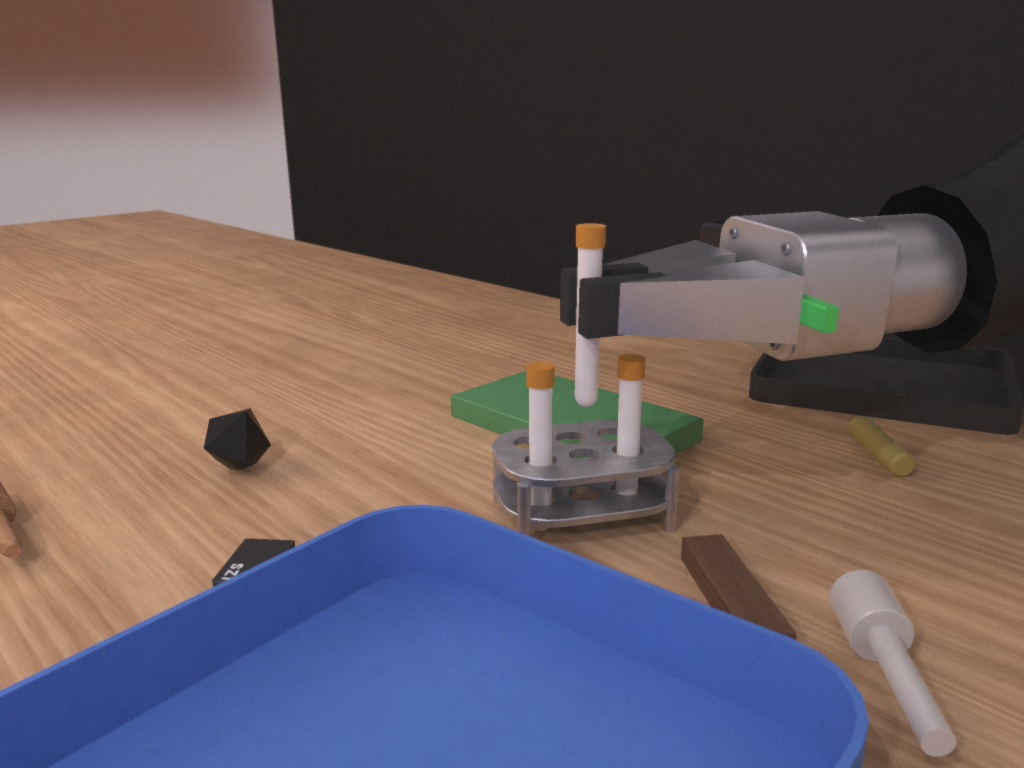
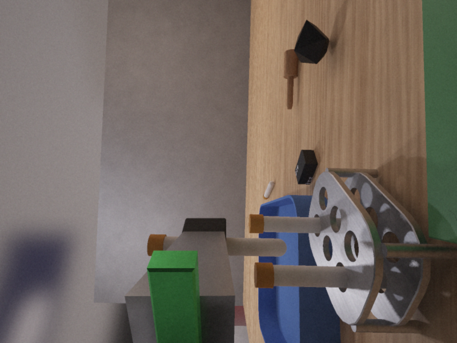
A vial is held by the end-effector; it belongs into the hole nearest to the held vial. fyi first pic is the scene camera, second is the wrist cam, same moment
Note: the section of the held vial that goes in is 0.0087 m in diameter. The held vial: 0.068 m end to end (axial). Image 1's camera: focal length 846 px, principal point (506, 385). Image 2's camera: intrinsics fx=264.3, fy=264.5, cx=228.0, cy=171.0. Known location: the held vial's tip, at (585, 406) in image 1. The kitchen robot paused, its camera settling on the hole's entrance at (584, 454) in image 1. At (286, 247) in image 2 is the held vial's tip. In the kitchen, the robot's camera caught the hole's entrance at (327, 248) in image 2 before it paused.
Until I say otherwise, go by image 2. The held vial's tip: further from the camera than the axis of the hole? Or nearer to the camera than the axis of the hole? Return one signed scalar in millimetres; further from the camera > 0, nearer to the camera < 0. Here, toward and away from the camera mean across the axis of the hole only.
0.6
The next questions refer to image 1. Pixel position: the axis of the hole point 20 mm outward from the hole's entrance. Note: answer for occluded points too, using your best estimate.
(585, 407)
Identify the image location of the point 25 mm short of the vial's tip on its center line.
(587, 343)
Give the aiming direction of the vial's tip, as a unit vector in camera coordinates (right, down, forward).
[0.00, 0.95, 0.32]
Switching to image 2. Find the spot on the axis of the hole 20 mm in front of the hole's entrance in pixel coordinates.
(288, 247)
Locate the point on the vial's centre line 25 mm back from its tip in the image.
(237, 246)
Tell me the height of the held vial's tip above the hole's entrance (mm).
20.7
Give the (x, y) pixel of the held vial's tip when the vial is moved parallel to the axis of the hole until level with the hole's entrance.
(327, 248)
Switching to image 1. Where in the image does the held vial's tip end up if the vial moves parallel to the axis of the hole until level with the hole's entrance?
(584, 455)
